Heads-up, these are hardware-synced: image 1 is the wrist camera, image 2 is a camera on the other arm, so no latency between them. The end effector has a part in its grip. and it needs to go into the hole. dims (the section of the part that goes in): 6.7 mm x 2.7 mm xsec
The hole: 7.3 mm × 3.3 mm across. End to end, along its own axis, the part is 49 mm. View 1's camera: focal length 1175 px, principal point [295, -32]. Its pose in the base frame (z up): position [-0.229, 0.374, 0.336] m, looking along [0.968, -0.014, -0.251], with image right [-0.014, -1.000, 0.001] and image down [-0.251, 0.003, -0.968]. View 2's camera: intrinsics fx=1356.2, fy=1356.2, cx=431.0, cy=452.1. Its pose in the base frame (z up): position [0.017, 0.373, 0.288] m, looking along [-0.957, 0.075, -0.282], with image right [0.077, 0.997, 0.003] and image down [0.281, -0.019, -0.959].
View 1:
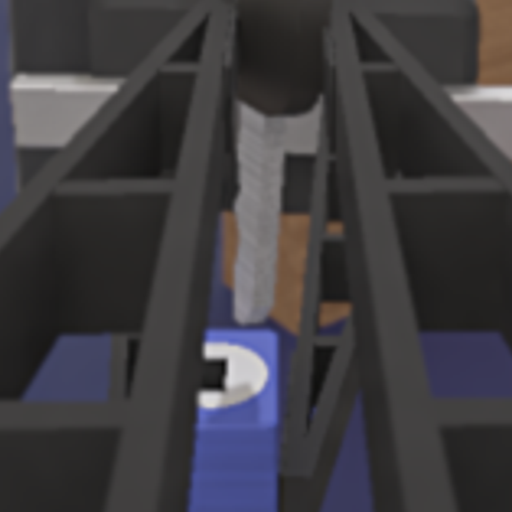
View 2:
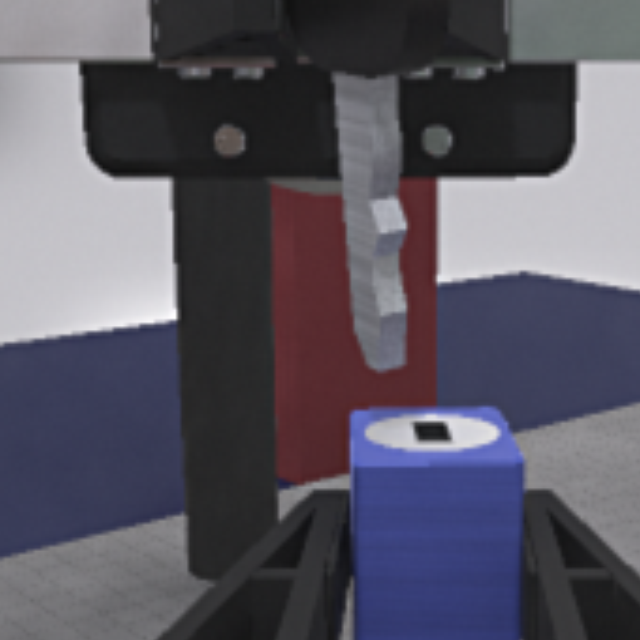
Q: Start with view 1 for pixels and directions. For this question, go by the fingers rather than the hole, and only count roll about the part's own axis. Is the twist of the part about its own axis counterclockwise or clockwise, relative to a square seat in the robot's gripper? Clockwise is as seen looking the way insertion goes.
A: Counterclockwise
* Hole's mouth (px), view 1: [213, 374]
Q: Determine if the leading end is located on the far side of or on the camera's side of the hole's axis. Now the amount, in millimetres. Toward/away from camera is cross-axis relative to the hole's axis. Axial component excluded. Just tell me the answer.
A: Far side, 0.9 mm
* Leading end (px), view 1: [249, 319]
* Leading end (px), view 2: [386, 365]
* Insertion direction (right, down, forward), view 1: [0.00, 0.97, 0.26]
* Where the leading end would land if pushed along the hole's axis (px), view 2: [387, 436]
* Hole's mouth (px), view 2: [431, 432]
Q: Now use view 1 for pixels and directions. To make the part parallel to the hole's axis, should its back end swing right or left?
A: Left
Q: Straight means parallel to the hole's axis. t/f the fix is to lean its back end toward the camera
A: true
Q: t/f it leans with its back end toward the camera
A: false
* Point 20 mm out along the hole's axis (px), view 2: [432, 217]
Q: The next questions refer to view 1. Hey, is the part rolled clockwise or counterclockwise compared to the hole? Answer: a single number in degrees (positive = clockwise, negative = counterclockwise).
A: -25.9
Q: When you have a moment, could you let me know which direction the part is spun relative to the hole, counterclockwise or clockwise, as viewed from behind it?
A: Counterclockwise
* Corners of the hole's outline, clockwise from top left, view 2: [411, 422], [446, 422], [453, 442], [416, 443]
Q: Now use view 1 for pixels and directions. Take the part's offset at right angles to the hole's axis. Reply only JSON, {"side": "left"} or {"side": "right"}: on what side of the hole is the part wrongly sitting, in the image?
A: {"side": "right"}
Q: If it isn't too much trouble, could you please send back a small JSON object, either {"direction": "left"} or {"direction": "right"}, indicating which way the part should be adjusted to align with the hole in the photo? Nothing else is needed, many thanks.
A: {"direction": "left"}
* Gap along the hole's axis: 6.7 mm
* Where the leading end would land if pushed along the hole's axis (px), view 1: [249, 368]
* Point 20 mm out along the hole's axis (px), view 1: [210, 221]
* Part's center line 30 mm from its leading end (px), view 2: [362, 23]
